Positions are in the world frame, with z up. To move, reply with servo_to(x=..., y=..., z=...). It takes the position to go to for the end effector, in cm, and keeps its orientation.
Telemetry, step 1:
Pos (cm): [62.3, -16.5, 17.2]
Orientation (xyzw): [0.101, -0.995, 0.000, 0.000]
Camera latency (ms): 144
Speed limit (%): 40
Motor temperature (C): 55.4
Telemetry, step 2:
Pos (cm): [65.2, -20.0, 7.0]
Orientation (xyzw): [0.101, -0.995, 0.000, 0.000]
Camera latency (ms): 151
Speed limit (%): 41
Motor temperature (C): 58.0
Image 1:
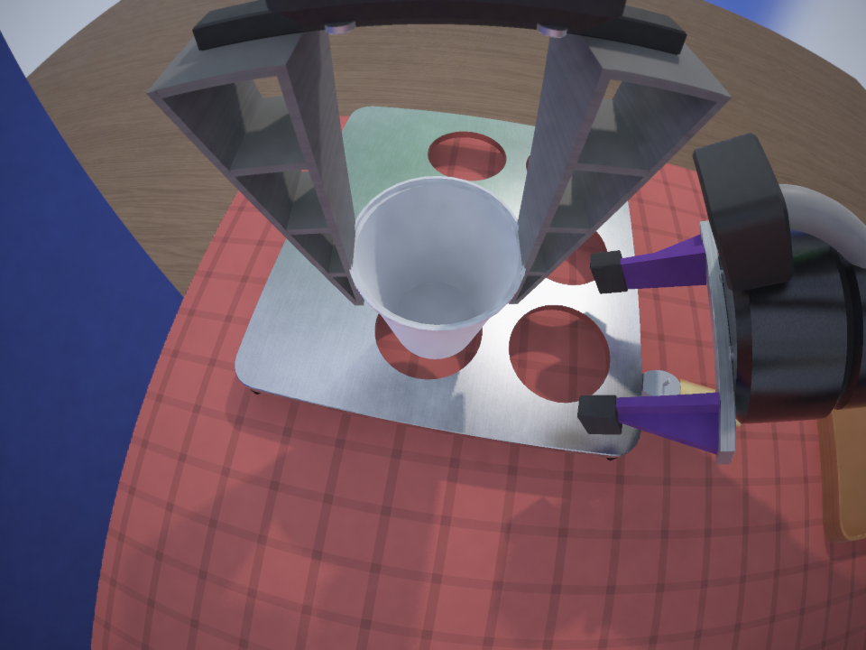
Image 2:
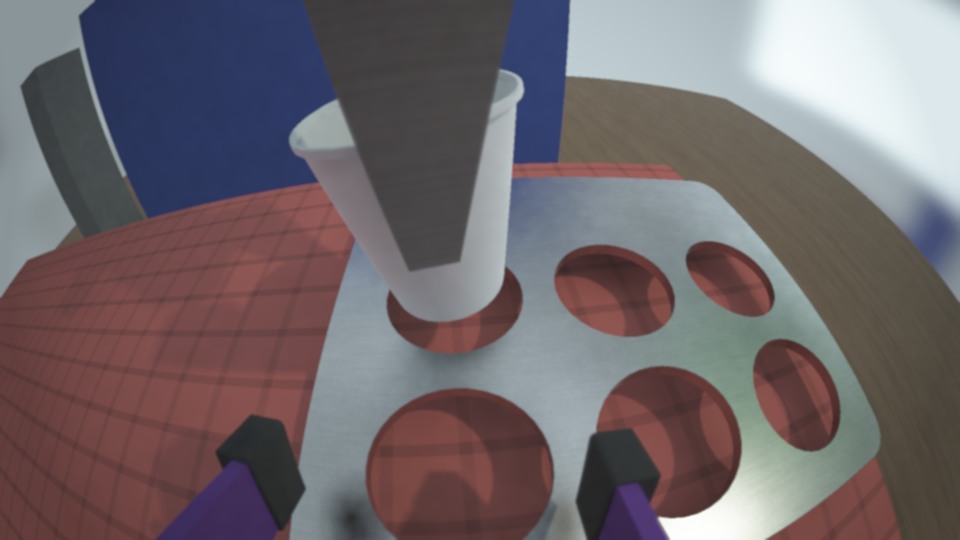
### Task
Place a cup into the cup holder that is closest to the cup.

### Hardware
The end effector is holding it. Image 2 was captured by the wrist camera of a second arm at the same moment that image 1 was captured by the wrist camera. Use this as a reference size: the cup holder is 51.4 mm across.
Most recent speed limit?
41%
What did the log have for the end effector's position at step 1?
[62.3, -16.5, 17.2]
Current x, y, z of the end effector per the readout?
[65.2, -20.0, 7.0]
